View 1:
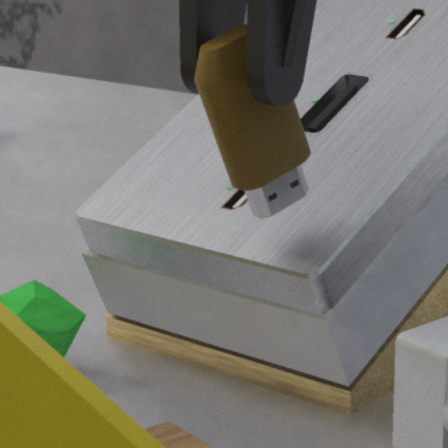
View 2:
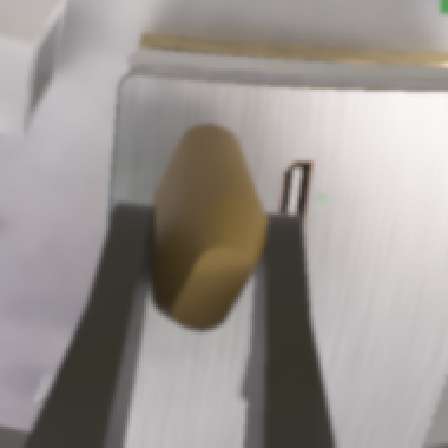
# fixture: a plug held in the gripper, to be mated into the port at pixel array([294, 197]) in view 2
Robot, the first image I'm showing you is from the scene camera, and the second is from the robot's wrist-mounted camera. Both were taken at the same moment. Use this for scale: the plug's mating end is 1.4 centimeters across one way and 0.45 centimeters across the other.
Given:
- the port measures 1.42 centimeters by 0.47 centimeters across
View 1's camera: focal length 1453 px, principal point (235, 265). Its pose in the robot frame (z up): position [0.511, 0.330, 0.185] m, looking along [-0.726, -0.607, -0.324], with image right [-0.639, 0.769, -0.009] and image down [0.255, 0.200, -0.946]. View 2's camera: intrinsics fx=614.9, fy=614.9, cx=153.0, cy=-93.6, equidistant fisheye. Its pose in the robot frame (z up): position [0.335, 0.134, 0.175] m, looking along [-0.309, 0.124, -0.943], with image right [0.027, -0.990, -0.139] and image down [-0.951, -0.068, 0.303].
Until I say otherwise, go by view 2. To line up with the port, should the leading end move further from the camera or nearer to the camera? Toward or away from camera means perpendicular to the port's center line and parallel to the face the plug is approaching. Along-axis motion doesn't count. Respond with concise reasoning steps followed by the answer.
View 2: leading end at (192, 156), port at (294, 197)
View 1: leading end at (283, 204), port at (247, 191)
Let g be the gap along the axis, d the offset away from view 2's camera, and s the offset to the right in view 2
s ≈ -17.6 mm
In view 2 it looks -12.2 mm out along the axis: 0.36 g + 0.91 d + 0.19 s = -12.2
In view 1 it looks -5.5 mm out along the axis: 0.83 g + 0.45 d + 0.33 s = -5.5
Solving: g = 7.2 mm, d = -12.6 mm
Answer: Further
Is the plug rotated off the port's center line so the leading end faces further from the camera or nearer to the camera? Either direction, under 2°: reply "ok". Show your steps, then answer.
If it were straight, the plug would be seen about 17° from end-on
It's seen about 23° from end-on
Its back end leans 23 - 17 = 6° further from the camera, so its leading end points nearer to the camera
Answer: Nearer
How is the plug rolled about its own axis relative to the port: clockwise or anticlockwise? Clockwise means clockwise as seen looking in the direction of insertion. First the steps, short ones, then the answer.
Across its leading end, its midline runs from (180, 152) to (204, 160)
Matched to the port, that would run from (179, 155) to (205, 156)
So it's rolled about 18° clockwise
Answer: Clockwise
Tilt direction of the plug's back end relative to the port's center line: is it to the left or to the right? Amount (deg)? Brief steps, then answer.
Leading end at (192, 156)
30 mm back along its center line: (205, 241)
If it were straight, that would be at (180, 220)
The difference has a component of 22.7 px to the right
At about 7.8 px/mm, that's 22.7 / 7.8 = 2.9 mm
Its back end leans asin(2.9 / 30) = 6° that way, so its leading end points to the left
Answer: 6° right
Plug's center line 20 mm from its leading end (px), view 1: (257, 126)
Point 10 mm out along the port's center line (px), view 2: (300, 216)
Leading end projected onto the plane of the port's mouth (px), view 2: (194, 145)
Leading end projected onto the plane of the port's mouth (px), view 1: (291, 228)
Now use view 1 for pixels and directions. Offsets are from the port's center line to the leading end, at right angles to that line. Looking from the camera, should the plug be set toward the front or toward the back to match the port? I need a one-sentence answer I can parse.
It should be set toward the back.
